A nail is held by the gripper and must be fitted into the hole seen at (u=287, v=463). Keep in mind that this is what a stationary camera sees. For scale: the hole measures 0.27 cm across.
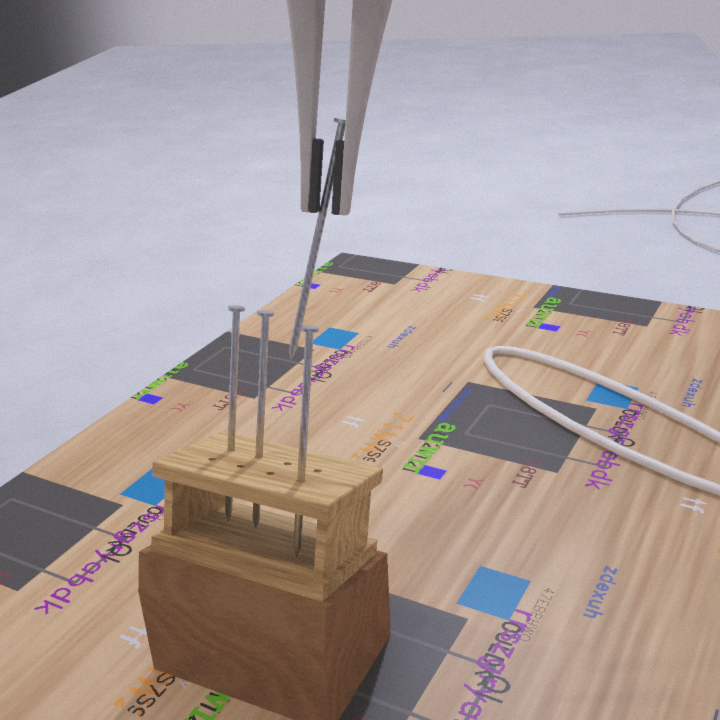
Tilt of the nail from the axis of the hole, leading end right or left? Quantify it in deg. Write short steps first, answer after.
Leading end at (290, 359)
50 mm back along its center line: (327, 192)
If it were straight, that would be at (299, 188)
The difference has a component of 27.5 px right
At about 3.51 px/mm, that's 27.5 / 3.51 = 7.8 mm
Its tail end leans asin(7.8 / 50) = 9° that way, so its leading end points left
Answer: 9° left
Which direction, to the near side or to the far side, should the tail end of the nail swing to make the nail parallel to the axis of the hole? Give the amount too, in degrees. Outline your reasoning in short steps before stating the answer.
If it were straight, the nail would be seen about 76° from end-on
It's seen about 78° from end-on
Its tail end leans 78 - 76 = 2° to the far side, so its leading end points to the near side
Answer: 2° to the near side
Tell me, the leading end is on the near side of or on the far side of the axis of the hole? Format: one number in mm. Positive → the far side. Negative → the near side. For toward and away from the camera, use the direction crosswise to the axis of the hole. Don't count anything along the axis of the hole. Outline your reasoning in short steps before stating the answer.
Leading end at (290, 359), hole at (287, 463)
Gap along the axis ≈ 34.1 mm
Pushed straight in, it lands at (284, 467)
Its miss has a component of 4.4 px to the near side
Scale that way ≈ 1.13 px/mm
Offset = 4.4 / 1.13 = 3.9 mm
Answer: -3.9
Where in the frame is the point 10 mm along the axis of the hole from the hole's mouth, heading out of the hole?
(289, 432)
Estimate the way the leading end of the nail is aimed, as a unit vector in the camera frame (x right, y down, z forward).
[-0.22, 0.95, 0.20]
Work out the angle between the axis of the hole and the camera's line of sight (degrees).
70
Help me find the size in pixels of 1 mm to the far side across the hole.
1.1
